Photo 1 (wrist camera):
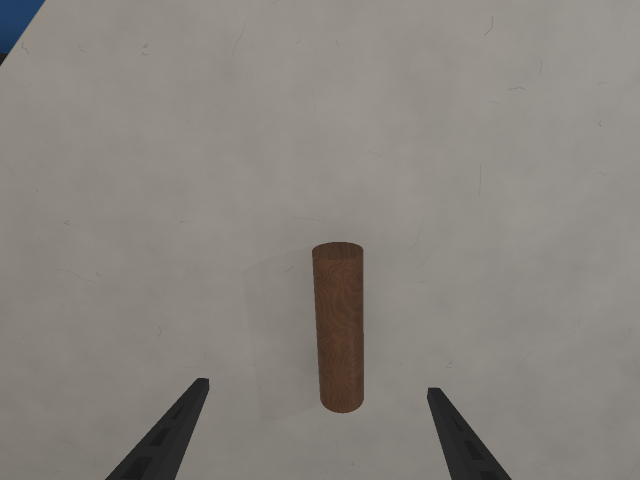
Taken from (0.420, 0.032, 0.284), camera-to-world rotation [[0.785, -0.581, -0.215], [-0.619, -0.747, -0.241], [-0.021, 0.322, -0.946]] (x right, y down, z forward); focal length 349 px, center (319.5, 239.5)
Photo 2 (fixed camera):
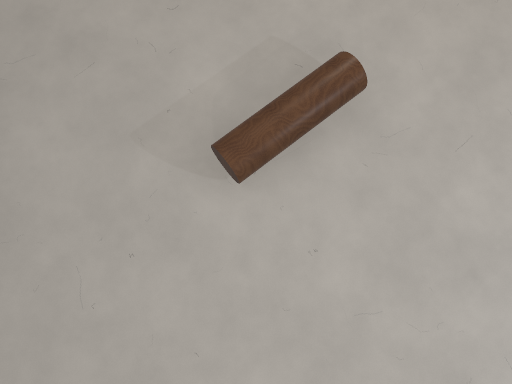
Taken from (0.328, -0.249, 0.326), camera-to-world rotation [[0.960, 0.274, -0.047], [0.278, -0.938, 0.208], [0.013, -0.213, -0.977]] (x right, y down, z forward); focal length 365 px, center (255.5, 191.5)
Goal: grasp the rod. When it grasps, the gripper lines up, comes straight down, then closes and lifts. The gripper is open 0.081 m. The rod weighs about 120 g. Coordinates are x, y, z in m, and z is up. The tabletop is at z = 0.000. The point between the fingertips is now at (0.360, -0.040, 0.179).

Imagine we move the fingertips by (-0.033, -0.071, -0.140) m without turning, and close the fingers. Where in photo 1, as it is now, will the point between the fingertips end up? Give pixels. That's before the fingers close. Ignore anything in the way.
(344, 340)

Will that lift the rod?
No.

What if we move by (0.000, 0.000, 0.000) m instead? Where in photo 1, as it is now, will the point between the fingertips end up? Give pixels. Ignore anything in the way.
(317, 388)

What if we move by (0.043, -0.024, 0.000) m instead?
(452, 372)

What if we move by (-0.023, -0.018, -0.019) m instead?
(305, 408)

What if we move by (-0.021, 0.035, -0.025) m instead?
(229, 318)

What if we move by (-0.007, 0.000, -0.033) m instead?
(307, 344)

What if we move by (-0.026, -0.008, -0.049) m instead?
(291, 354)
